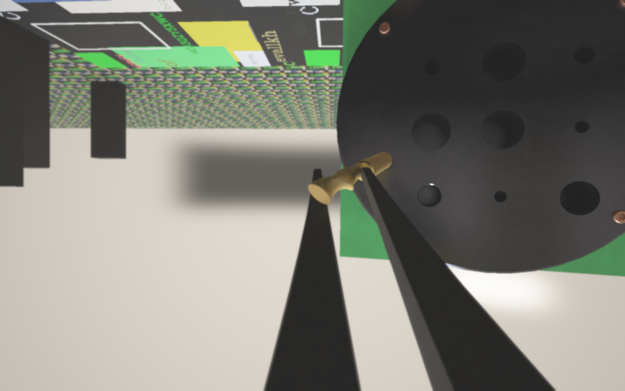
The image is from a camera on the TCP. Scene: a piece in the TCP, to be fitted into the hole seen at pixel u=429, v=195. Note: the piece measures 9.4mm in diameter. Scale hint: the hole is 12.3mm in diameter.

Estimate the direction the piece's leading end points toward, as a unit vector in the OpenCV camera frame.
[0.42, -0.22, 0.88]

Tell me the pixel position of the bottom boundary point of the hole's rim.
[429, 206]

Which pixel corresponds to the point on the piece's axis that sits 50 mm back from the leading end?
[356, 174]

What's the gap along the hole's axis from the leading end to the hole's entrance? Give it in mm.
Can't tell exactly when looking along the axis: probably 3 to 24 mm. A look from the side would settle it.

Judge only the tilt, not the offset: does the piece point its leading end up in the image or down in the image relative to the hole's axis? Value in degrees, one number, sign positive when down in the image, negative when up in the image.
-12

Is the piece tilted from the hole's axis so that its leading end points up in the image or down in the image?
up

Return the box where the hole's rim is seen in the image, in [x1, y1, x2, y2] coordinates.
[418, 184, 441, 206]

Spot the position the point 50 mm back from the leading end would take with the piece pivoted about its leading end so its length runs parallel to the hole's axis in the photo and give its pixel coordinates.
[375, 150]

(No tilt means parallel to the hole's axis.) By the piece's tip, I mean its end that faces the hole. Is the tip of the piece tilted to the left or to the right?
The tip is tilted to the right.

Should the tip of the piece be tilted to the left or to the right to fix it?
The tip should be tilted to the left.

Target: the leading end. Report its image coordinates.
[384, 160]

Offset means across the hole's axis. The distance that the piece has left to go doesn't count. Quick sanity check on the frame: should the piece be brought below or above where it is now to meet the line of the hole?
Below

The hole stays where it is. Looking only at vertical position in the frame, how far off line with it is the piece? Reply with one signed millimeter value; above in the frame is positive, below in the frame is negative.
+20 mm

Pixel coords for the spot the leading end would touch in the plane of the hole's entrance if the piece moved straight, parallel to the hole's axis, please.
[384, 160]

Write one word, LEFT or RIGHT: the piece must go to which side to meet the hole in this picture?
RIGHT

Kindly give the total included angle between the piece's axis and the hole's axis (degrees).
15°
